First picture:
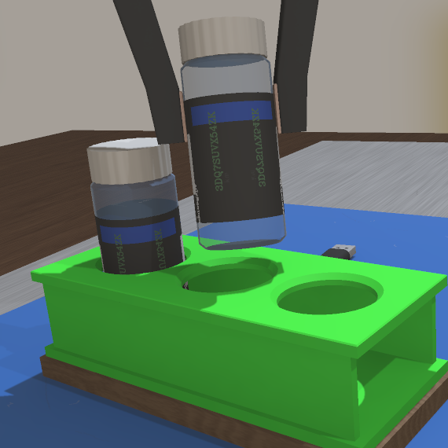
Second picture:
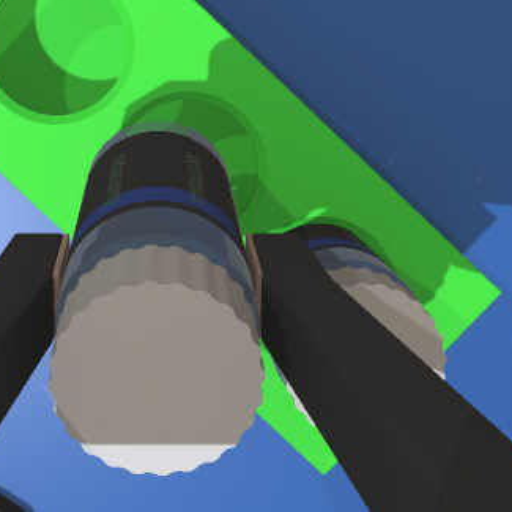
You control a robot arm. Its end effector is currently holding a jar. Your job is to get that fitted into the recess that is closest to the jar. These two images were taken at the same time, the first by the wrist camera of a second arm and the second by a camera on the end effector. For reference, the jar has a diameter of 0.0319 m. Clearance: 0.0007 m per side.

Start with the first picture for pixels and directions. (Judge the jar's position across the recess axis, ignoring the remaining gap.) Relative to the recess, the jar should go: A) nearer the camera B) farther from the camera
A
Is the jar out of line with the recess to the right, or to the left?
right
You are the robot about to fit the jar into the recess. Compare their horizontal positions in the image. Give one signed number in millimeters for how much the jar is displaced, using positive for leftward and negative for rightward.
-7.0 mm
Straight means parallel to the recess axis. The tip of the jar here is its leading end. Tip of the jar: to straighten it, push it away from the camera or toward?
Away
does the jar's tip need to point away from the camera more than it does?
yes
